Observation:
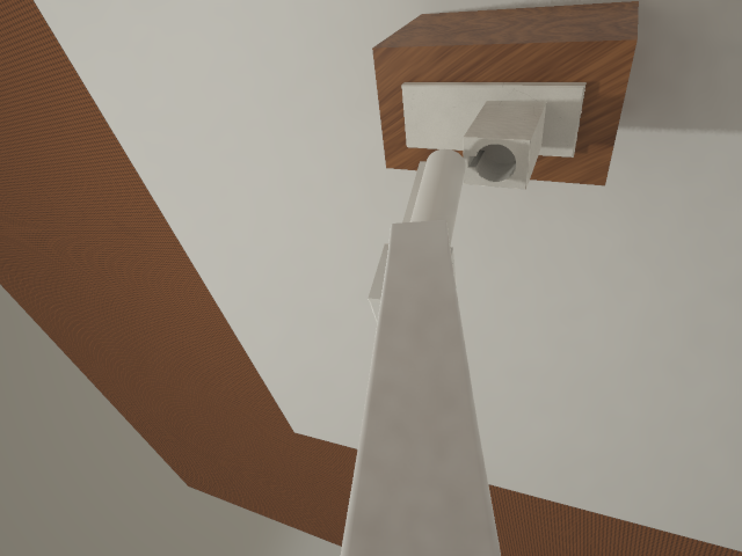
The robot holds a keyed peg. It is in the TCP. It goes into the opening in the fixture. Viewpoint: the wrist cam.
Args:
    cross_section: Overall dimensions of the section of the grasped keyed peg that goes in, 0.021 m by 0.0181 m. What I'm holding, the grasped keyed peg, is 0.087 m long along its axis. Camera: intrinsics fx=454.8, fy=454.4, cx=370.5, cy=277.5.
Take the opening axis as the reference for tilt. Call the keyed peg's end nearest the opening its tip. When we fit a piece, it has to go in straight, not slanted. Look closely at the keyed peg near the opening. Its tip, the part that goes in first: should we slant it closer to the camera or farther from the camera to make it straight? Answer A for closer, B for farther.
B
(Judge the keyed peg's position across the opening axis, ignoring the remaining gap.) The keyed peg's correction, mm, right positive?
19.4 mm
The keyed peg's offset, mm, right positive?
-19.4 mm
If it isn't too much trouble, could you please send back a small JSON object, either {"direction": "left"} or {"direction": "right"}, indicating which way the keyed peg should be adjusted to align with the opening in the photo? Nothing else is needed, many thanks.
{"direction": "right"}
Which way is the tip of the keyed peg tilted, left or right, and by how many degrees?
Left, 12 degrees
